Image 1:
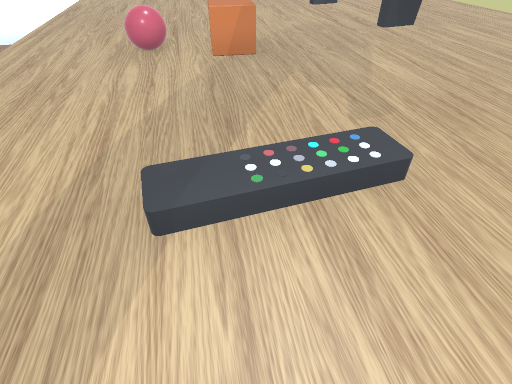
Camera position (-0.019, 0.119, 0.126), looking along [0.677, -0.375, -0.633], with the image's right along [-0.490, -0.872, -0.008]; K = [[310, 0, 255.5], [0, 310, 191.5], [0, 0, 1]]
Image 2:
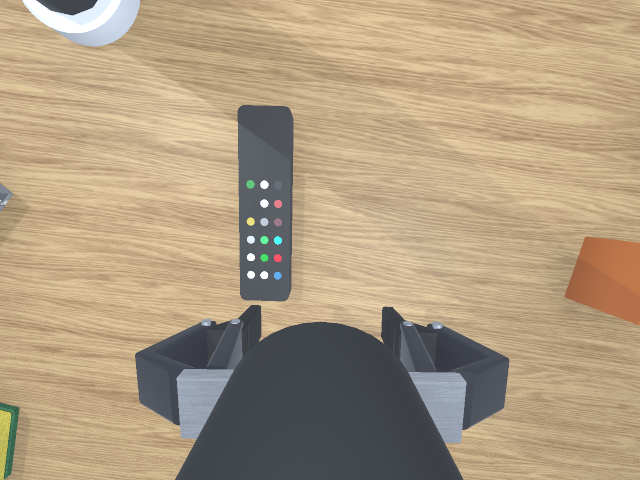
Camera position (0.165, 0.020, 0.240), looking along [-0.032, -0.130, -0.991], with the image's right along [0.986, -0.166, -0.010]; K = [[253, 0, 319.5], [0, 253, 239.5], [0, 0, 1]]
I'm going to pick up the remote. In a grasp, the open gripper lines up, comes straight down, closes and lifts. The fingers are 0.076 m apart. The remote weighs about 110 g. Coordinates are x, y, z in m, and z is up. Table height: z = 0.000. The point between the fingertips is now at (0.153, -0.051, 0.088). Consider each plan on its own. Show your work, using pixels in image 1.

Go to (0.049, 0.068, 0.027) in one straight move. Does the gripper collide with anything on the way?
Path of the gripper's tip: (353, 12) to (286, 249)
Height above the table: 0.088 m to 0.027 m
Nothing is in the way.
Answer: No.

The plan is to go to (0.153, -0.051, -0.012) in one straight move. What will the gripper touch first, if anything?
Path of the gripper's tip: (353, 12) to (331, 144)
Height above the table: 0.088 m to -0.012 m
After 0.070 m, a finger hits the remote at (377, 132).
Answer: The remote

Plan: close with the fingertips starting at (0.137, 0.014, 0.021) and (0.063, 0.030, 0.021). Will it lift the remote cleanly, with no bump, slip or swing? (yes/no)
Open fingertips: (279, 137) and (331, 209)
Their height above the table: 0.021 m
Way in: clear.
Between the pads: nothing. They close 0.003 m short of it.
Answer: no
